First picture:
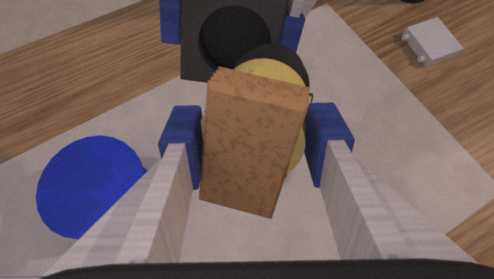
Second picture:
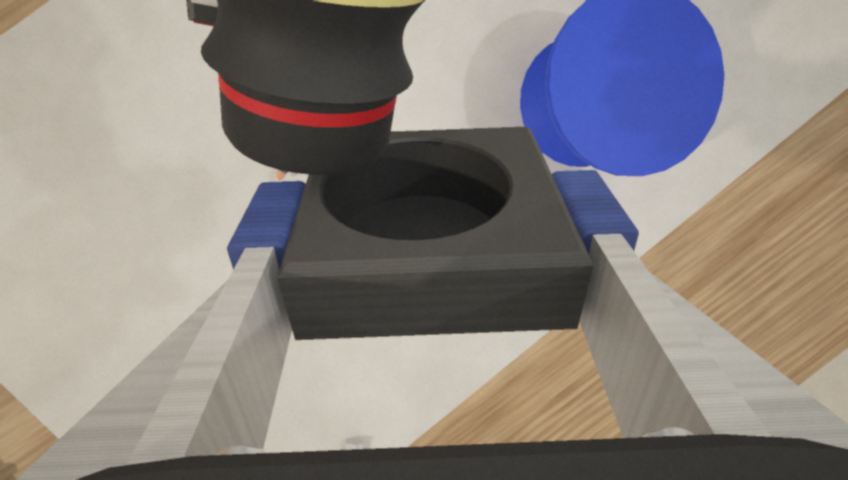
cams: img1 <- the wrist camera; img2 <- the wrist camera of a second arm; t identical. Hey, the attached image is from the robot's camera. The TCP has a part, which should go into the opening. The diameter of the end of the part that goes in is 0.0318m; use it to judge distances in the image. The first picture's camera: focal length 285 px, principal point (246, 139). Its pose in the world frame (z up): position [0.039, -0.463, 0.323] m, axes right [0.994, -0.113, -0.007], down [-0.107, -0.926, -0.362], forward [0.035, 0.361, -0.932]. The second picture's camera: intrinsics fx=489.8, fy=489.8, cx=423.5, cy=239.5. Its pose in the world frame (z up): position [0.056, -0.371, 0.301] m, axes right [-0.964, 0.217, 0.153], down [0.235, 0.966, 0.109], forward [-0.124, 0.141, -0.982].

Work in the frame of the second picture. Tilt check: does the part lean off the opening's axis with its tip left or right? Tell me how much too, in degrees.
12° left
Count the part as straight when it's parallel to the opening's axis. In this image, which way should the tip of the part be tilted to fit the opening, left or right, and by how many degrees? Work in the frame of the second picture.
Right, 12 degrees
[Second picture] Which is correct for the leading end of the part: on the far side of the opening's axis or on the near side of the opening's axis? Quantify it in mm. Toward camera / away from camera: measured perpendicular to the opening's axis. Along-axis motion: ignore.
12 mm to the far side
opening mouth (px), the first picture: (234, 45)
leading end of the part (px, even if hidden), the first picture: (273, 74)
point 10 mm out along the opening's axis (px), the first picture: (234, 52)
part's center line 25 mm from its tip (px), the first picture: (265, 96)
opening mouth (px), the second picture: (416, 180)
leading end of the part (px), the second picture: (308, 134)
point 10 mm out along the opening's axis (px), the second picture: (414, 132)
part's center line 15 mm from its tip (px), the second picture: (312, 58)
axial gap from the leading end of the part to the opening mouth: 6 mm
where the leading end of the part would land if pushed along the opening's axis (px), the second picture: (313, 159)
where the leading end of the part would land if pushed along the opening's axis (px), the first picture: (272, 69)
